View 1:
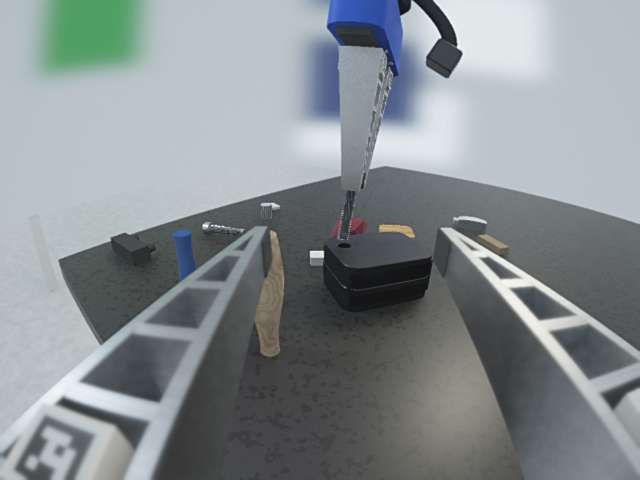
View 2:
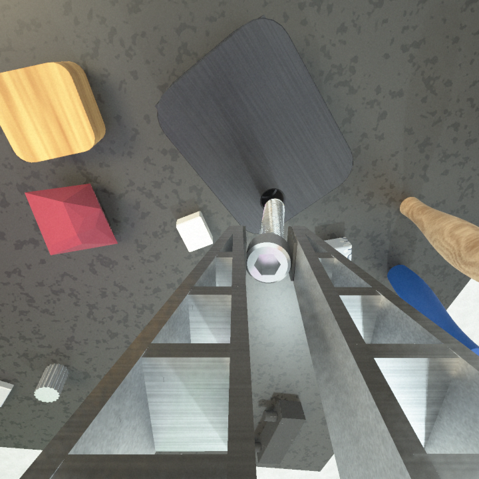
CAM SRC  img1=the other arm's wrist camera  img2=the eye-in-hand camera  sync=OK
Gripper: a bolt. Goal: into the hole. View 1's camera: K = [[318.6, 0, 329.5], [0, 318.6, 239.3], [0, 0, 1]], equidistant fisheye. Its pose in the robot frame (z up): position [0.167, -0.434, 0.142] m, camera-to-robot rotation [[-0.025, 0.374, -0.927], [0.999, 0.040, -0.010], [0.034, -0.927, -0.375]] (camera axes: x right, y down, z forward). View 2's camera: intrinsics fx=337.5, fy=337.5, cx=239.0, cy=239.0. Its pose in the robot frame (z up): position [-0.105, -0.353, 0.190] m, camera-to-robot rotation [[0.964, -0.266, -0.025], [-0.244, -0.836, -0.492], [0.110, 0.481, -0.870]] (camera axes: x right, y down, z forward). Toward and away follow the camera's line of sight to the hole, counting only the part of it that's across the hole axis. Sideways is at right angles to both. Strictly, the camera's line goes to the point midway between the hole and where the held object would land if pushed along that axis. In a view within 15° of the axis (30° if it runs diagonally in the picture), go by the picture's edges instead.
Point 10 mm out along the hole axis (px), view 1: [344, 234]
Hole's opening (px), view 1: [344, 245]
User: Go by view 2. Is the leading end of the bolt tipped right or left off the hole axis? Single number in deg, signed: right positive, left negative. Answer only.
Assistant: +10
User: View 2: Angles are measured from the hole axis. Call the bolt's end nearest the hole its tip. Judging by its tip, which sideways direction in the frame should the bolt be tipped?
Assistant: Left
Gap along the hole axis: 5.2 mm
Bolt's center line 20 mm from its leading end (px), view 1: [346, 216]
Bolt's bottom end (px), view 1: [342, 239]
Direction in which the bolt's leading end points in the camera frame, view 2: [0.14, -0.40, 0.90]
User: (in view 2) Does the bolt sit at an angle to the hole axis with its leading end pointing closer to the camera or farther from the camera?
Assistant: Farther
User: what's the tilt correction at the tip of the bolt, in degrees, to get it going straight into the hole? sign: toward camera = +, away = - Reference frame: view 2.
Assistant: +11°
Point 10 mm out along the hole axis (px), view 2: [276, 208]
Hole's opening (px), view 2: [272, 200]
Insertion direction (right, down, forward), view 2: [-0.11, -0.48, 0.87]
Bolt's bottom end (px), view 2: [274, 207]
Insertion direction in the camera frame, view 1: [-0.03, 0.93, 0.37]
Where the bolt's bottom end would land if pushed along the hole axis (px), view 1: [342, 244]
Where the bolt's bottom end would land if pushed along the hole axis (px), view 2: [272, 203]
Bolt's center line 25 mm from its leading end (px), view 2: [272, 226]
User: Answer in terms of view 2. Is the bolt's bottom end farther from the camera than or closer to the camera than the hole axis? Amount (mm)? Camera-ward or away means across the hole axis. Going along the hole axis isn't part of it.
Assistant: 1.5 mm farther
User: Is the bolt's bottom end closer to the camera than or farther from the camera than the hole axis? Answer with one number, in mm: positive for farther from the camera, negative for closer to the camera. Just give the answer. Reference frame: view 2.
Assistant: +1.5
